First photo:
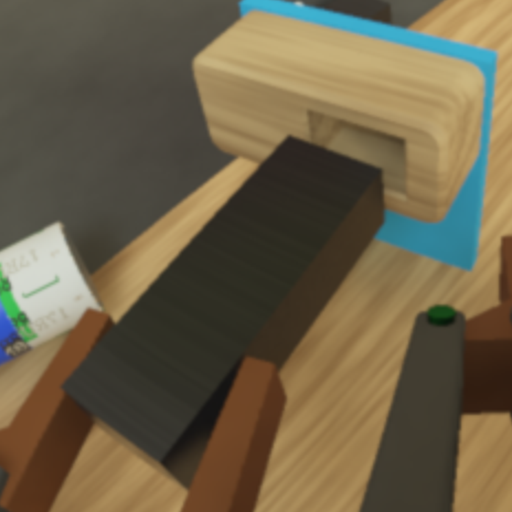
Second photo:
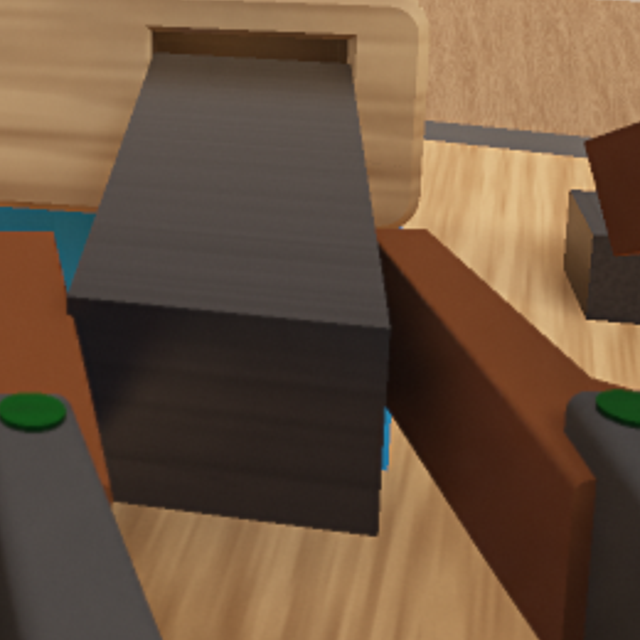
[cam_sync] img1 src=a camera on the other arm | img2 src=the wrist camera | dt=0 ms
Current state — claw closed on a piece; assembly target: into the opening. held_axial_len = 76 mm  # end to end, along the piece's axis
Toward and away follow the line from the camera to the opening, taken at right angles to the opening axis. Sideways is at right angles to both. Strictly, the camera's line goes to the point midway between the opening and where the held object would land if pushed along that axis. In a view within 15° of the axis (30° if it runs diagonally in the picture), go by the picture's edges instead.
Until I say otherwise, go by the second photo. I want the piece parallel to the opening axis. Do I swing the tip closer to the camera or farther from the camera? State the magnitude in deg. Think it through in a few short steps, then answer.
If it were straight, the piece would be seen about 18° from end-on
It's seen about 18° from end-on
Its rear end leans 18 - 18 = 0°
Final answer: 0°
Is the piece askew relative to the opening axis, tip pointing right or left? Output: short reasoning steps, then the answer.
Tip at (248, 123)
50 mm back along its center line: (233, 281)
If it were straight, that would be at (254, 283)
The difference has a component of 20.8 px left
At about 10.52 px/mm, that's 20.8 / 10.52 = 2.0 mm
Its rear end leans asin(2.0 / 50) = 2° that way, so its tip points right
Final answer: Right
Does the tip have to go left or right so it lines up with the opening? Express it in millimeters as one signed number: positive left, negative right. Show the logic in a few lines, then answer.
Tip at (248, 123), opening at (246, 104)
Gap along the axis ≈ 8.8 mm
Pushed straight in, it lands at (247, 103)
Its miss has a component of 1.0 px right
Scale that way ≈ 7.48 px/mm
Offset = 1.0 / 7.48 = 0.1 mm
Final answer: 0.1
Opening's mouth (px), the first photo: (354, 154)
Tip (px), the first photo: (337, 178)
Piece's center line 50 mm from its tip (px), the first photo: (205, 341)
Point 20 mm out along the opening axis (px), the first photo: (312, 211)
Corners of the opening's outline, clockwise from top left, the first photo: (304, 110), (402, 141), (403, 197), (312, 166)
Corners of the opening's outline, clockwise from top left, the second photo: (151, 33), (349, 41), (342, 176), (148, 164)
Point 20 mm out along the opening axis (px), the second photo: (248, 152)
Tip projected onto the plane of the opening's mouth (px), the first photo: (354, 154)
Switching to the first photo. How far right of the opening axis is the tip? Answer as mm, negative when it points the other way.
0.1
